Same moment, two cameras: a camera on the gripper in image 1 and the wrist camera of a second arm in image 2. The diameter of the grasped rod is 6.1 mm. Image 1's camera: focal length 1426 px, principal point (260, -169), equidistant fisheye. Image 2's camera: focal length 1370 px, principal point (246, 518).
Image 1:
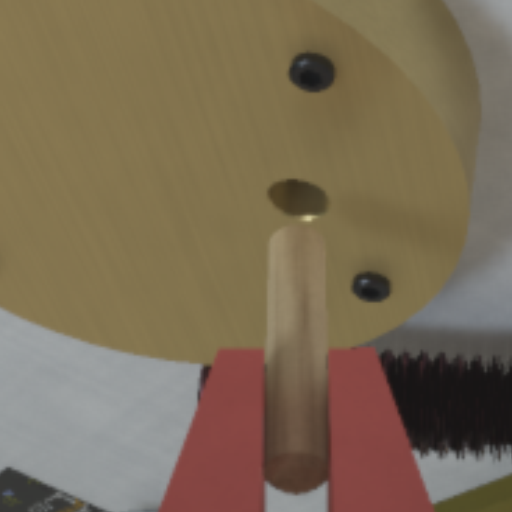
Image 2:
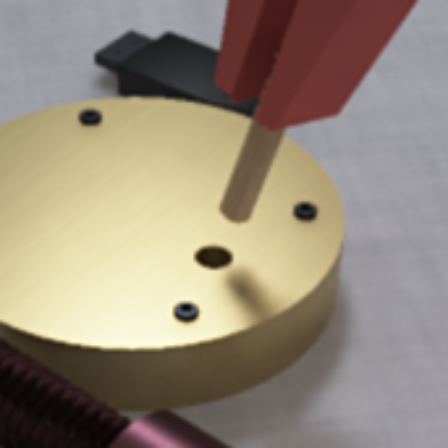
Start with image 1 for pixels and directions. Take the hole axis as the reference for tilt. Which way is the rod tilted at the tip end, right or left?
Left
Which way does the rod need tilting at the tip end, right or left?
Right
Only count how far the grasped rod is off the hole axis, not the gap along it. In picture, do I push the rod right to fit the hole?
No
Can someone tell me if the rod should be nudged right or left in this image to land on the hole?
It should be nudged left.
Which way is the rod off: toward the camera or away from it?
Toward the camera, 4 mm.
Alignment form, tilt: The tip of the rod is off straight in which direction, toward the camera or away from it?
The tip is off straight by 15° away from the camera.
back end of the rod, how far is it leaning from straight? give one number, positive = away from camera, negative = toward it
-15°
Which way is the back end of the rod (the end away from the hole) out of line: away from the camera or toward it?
Toward it
